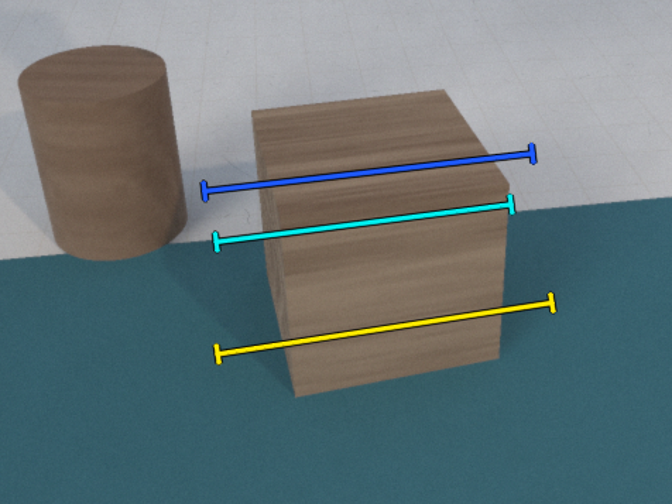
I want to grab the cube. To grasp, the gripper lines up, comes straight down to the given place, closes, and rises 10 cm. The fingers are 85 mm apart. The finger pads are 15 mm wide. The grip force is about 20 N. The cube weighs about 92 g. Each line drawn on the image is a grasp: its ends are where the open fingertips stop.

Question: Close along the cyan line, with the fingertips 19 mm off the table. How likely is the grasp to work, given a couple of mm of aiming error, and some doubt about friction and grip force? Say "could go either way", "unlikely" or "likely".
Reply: likely
